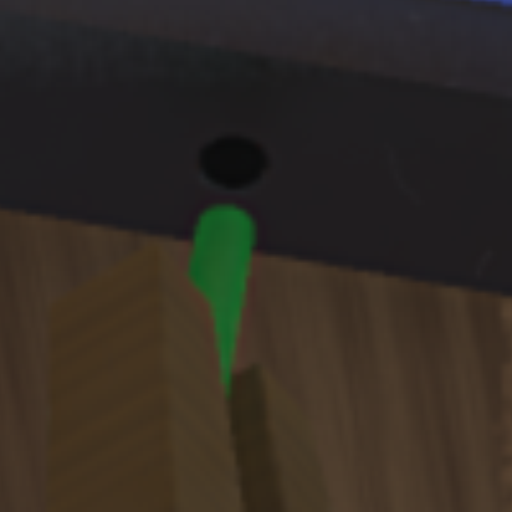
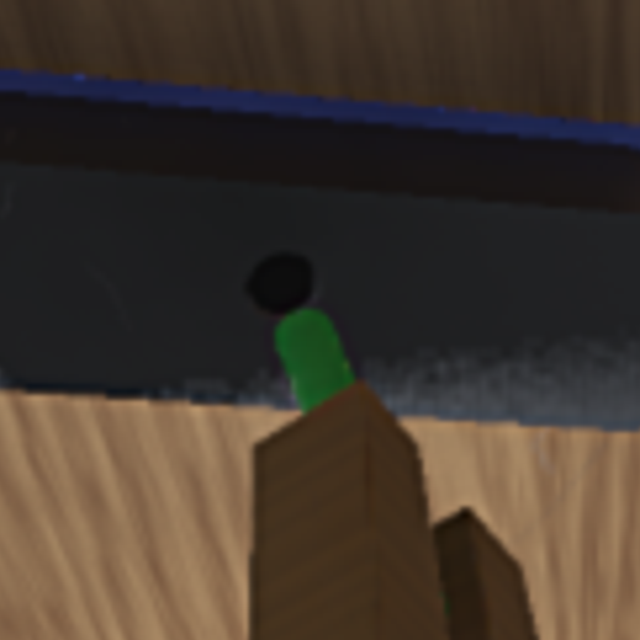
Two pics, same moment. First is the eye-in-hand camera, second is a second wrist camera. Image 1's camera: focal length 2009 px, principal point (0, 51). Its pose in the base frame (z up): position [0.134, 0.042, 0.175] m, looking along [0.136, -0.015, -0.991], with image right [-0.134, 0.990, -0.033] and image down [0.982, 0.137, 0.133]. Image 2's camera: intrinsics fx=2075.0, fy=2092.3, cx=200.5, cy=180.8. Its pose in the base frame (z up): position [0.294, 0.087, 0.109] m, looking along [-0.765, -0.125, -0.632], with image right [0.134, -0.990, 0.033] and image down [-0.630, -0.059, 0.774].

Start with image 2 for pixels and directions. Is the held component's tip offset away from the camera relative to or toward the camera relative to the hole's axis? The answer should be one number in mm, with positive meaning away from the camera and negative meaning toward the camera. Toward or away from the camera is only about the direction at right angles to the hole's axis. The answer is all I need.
-0.2

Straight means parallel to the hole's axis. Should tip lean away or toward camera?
away

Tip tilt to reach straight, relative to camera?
9.8° away from the camera.

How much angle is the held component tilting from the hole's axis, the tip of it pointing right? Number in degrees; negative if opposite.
-2.9
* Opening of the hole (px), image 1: (232, 165)
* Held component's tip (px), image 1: (225, 231)
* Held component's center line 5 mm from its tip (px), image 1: (219, 263)
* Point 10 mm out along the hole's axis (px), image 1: (231, 241)
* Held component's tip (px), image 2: (303, 333)
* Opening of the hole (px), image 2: (282, 286)
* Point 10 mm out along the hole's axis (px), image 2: (300, 348)
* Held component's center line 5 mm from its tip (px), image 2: (320, 374)
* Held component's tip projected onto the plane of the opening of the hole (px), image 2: (288, 282)
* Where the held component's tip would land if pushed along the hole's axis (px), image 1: (226, 168)

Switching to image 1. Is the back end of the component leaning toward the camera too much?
Yes

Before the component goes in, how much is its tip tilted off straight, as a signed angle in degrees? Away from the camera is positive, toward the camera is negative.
+8.9°

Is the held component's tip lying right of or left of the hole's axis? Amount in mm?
0.5 mm left
